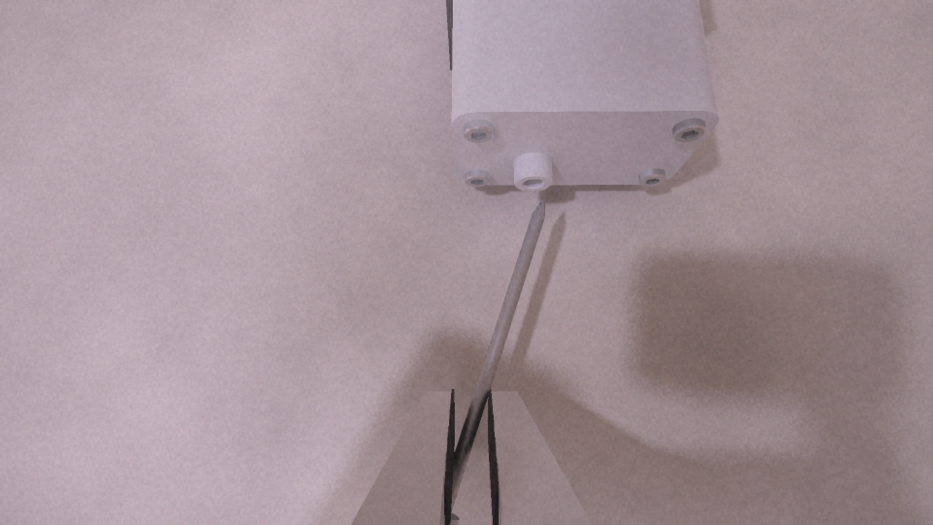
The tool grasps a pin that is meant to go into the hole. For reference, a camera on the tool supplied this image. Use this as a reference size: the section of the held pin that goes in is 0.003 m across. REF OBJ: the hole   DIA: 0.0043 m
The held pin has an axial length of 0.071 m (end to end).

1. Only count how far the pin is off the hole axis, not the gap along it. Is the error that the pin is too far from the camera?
Yes

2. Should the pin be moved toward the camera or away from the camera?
toward the camera

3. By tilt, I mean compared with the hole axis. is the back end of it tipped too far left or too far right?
left

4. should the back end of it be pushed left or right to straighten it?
right

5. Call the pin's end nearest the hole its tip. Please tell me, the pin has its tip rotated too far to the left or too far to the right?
Too far to the right.

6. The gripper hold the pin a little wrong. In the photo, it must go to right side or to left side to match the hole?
Left side

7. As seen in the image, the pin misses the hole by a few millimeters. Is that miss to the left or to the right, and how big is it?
To the right, 2.3 mm
